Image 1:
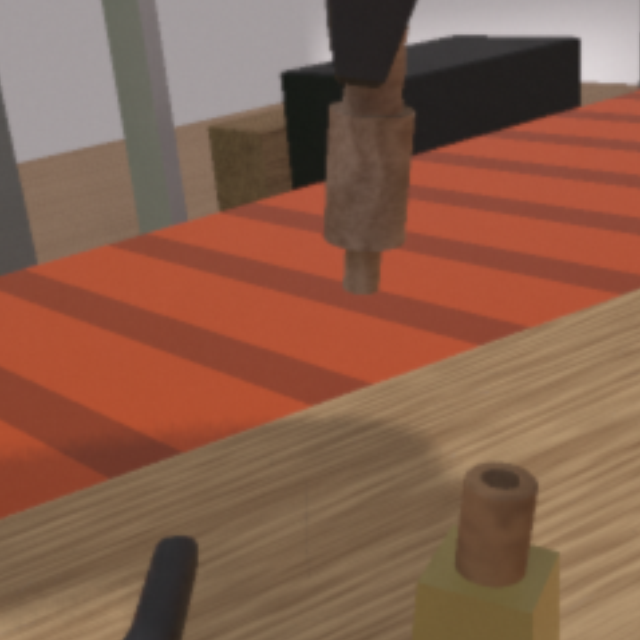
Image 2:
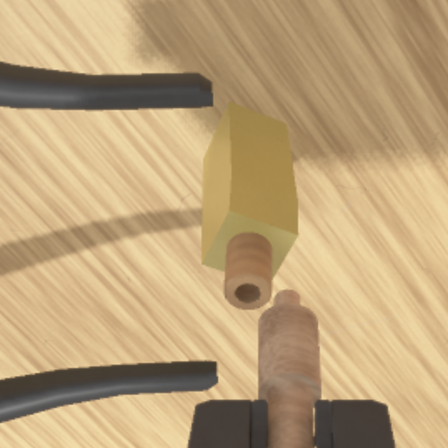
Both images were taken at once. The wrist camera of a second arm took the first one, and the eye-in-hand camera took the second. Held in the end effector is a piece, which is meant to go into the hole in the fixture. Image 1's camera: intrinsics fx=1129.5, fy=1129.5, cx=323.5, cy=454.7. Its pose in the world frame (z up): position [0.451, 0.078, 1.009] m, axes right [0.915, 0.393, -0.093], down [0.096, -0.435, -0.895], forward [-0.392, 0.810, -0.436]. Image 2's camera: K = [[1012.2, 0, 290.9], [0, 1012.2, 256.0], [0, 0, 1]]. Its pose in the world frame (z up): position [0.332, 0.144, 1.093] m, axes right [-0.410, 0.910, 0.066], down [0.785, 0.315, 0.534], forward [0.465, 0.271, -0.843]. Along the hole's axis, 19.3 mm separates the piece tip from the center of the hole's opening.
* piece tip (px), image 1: (360, 288)
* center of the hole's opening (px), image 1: (501, 478)
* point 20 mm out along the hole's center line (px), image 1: (523, 309)
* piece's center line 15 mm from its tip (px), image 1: (369, 147)
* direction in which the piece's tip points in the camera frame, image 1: [-0.04, 0.88, 0.48]
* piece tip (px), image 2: (287, 298)
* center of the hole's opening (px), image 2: (247, 293)
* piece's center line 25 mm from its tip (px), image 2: (290, 431)
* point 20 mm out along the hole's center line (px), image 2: (244, 379)
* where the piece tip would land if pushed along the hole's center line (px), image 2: (286, 218)
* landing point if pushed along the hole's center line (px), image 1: (352, 446)

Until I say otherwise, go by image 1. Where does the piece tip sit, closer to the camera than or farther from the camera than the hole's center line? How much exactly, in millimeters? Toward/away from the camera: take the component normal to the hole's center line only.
farther, 4 mm

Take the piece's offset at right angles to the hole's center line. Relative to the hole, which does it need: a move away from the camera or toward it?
toward

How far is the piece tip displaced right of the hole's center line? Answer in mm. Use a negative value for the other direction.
-17

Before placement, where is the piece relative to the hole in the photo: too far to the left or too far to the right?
It's too far to the left.

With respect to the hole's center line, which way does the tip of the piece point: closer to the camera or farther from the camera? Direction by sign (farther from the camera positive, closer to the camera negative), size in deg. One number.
-1

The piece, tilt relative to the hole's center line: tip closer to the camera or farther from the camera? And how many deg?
closer, 1 degree
